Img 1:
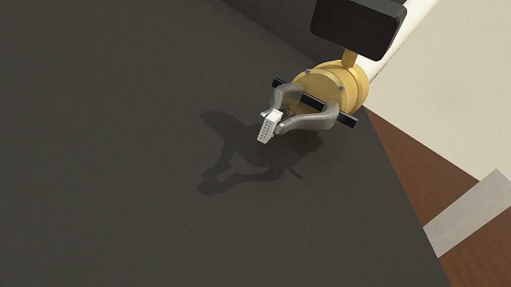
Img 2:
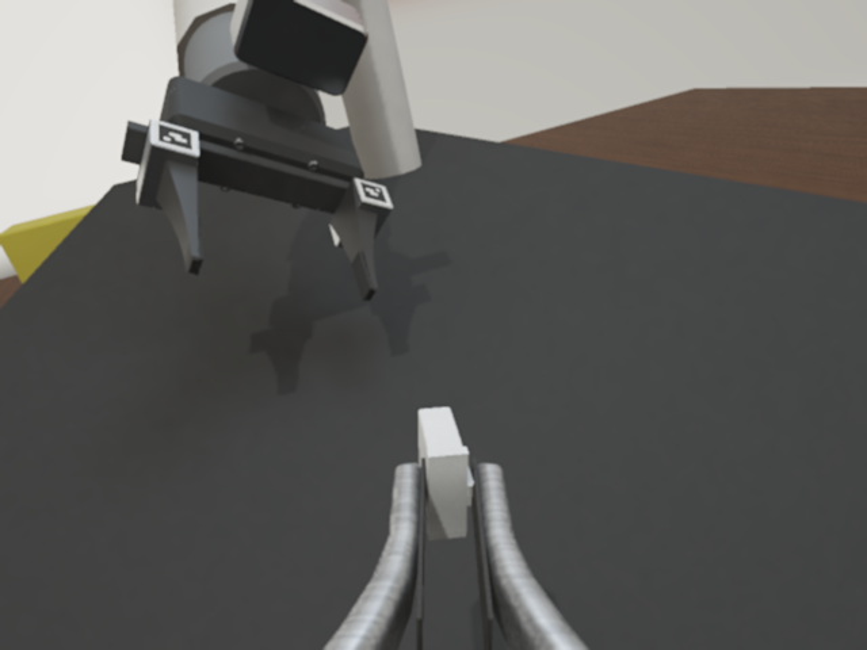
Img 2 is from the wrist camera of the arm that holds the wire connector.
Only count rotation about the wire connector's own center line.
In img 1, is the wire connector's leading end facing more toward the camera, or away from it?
toward
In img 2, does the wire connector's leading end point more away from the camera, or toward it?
away
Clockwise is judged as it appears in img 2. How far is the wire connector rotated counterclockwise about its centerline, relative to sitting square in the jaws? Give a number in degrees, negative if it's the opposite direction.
0
